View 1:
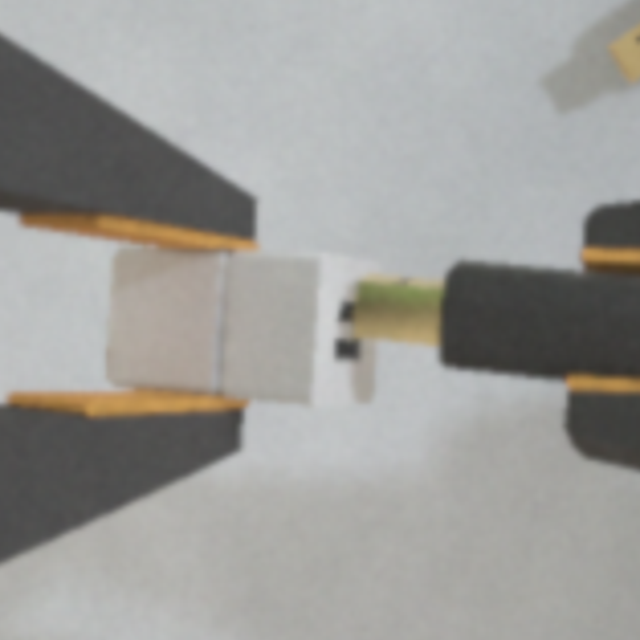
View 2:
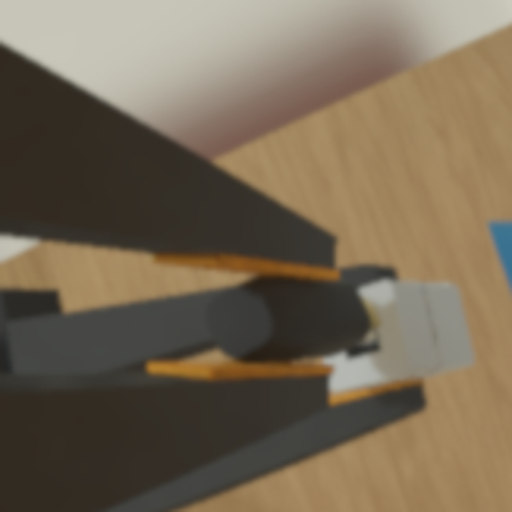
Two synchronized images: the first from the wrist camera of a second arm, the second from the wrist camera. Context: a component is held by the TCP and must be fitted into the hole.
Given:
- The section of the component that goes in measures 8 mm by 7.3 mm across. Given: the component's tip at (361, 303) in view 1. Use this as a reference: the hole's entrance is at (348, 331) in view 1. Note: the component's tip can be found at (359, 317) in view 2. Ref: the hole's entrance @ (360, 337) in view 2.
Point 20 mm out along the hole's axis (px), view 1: (492, 339)
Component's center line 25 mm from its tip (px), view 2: (309, 319)
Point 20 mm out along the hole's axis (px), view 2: (305, 339)
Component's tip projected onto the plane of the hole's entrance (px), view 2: (361, 317)
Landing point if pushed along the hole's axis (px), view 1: (354, 303)
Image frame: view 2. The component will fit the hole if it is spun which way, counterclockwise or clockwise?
clockwise
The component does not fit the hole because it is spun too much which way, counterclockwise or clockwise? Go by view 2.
counterclockwise
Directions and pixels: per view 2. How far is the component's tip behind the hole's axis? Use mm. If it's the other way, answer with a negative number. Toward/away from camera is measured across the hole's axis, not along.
0
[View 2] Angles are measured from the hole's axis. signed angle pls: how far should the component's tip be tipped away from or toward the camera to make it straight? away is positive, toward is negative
-10°
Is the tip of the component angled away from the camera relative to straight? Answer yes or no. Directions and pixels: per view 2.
yes
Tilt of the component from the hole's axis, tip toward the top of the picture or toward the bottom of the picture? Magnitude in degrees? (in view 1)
3° up
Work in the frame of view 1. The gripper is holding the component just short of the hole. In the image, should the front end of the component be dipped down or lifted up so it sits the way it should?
down
